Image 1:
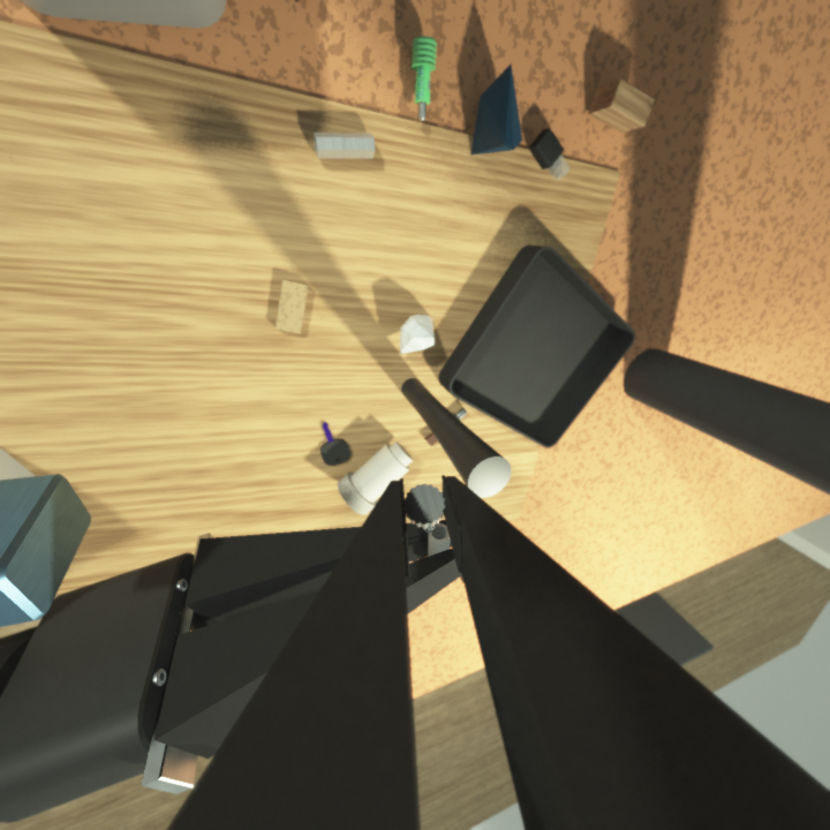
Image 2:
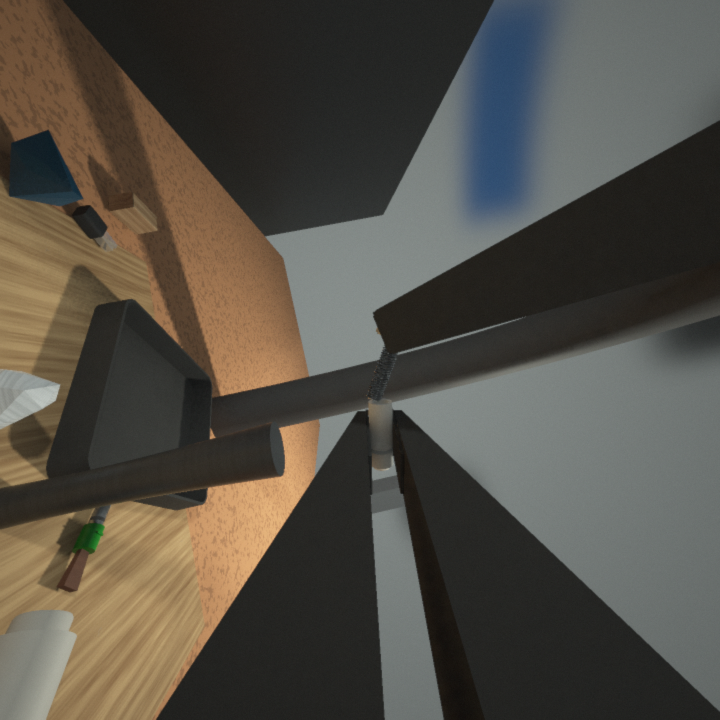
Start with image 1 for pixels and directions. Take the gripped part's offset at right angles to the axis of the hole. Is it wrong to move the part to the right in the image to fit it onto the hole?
No
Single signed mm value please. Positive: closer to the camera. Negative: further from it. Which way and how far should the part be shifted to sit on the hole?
1.4
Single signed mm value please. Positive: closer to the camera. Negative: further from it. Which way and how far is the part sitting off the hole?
-1.4
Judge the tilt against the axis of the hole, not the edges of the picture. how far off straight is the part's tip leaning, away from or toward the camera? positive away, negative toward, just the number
+21°
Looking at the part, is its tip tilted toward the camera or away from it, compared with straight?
away
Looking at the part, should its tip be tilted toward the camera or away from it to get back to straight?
toward
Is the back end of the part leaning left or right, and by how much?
Left, 3°
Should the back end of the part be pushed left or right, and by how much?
Right, 3°
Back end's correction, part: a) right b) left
a
